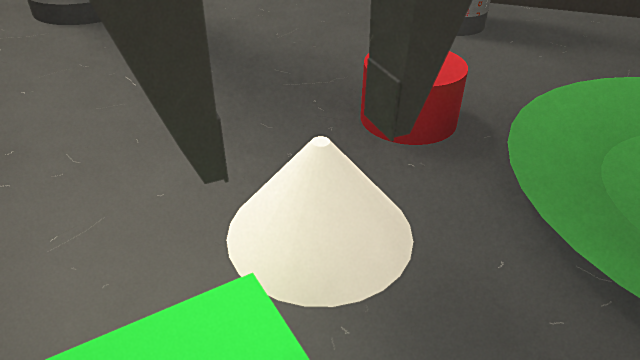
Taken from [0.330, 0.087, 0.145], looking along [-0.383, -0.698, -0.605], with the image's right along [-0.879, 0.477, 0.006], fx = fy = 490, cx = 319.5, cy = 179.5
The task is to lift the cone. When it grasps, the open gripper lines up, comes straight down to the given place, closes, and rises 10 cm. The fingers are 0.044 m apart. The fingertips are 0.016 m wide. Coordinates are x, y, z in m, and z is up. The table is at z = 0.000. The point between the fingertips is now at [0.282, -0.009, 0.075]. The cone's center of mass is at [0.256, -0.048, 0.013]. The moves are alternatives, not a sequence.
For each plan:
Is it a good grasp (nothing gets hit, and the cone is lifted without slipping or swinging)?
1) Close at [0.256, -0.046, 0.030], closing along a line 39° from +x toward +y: No.
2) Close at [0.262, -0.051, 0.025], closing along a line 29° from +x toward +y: No.
